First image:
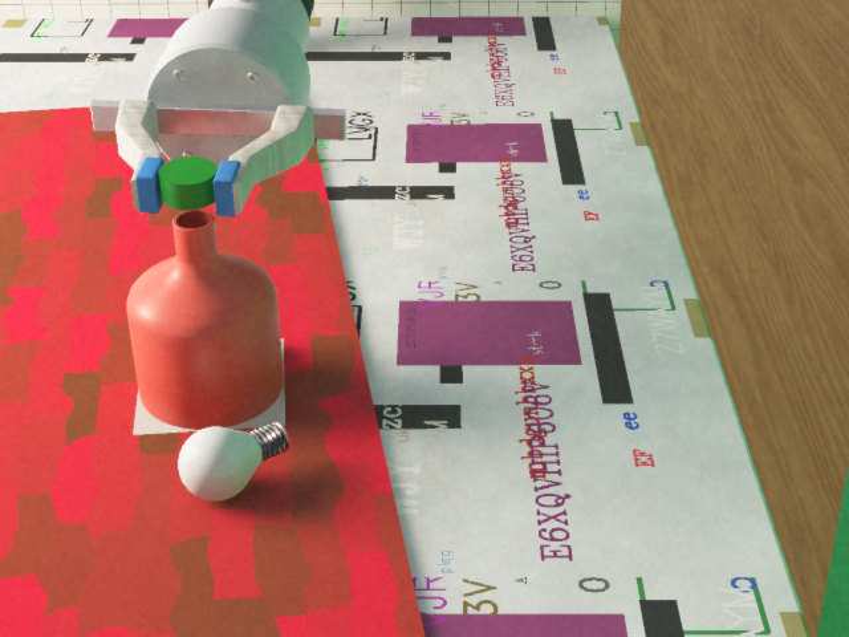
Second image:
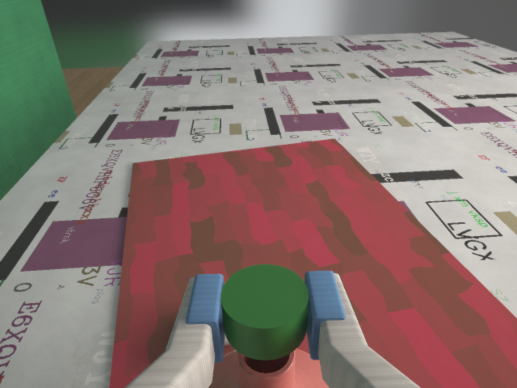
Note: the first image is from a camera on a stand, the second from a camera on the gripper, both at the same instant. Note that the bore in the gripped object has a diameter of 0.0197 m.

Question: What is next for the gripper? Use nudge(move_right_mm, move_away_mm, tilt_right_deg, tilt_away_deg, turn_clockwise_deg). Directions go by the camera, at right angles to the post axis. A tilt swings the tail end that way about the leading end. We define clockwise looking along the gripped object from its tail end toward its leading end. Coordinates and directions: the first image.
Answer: nudge(0.1, 0.4, 0, 0, 0)
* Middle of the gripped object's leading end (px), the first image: (190, 196)
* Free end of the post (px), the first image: (193, 219)
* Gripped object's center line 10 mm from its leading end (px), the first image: (188, 175)
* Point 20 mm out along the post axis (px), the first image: (189, 178)
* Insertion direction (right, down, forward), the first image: [0.00, 0.82, 0.57]
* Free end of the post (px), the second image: (266, 351)
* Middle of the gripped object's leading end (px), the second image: (265, 324)
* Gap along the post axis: 12 mm
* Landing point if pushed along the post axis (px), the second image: (266, 350)
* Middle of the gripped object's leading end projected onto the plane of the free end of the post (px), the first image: (193, 220)

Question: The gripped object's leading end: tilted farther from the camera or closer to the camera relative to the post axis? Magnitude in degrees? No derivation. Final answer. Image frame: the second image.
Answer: 0 degrees
